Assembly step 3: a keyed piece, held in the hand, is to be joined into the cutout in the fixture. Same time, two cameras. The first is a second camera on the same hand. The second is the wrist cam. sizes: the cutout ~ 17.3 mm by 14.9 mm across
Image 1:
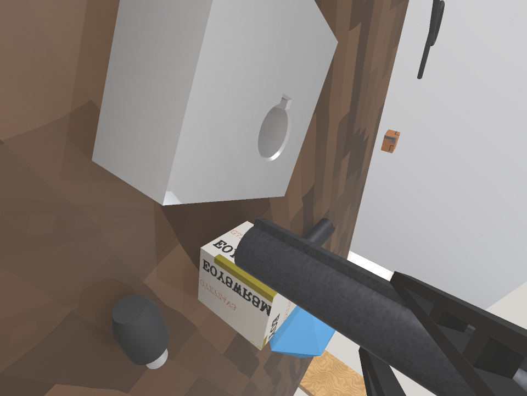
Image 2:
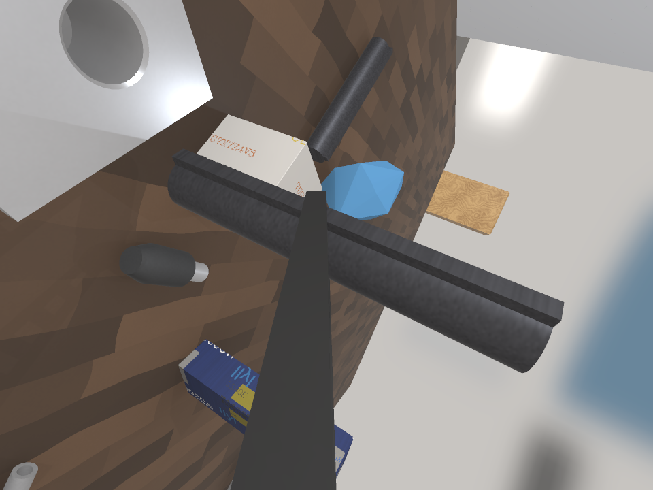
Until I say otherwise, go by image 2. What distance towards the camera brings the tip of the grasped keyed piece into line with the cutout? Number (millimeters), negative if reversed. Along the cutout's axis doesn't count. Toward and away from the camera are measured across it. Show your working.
Image 2: leading end at [190, 181], cutout at [109, 43]
Image 1: leading end at [249, 245], cutout at [275, 133]
Let g be the gap along the axis, d the offset away from image 2's camera, and s the offset downward in image 2
s ≈ 22.2 mm
In image 2 it looks 19.0 mm out along the axis: 0.52 g + 0.82 d - 0.21 s = 19.0
In image 1 it looks 2.8 mm out along the axis: 0.86 g + 0.33 d - 0.38 s = 2.8
Solving: g = 2.6 mm, d = 27.2 mm
Answer: +27.2
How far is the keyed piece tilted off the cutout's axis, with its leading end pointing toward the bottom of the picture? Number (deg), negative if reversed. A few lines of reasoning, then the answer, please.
Leading end at [190, 181]
50 mm back along its center line: [349, 252]
If it were straight, that would be at [349, 254]
The difference has a component of 2.1 px toward the top of the picture
At about 4.37 px/mm, that's 2.1 / 4.37 = 0.5 mm
Its tail end leans asin(0.5 / 50) = 1° that way, so its leading end points toward the bottom of the picture
Answer: +1
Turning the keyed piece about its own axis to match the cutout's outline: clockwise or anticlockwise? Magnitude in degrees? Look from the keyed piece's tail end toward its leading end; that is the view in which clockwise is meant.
1° anticlockwise
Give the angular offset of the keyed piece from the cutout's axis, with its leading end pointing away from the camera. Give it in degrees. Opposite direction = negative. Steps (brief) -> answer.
If it were straight, the keyed piece would be seen about 46° from end-on
It's seen about 45° from end-on
Its tail end leans 46 - 45 = 1° nearer to the camera, so its leading end points further from the camera
Answer: +1
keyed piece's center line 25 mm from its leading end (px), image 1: [322, 287]
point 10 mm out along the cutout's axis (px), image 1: [306, 143]
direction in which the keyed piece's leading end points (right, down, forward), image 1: [-0.81, -0.36, 0.46]
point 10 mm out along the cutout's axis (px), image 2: [144, 53]
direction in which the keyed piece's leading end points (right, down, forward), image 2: [-0.86, -0.38, 0.33]
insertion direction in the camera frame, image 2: [-0.86, -0.39, 0.32]
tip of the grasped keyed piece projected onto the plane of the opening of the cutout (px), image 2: [183, 178]
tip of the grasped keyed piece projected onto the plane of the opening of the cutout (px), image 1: [243, 241]
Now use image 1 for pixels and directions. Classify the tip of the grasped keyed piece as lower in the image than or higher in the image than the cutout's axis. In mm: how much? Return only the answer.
33.5 mm lower
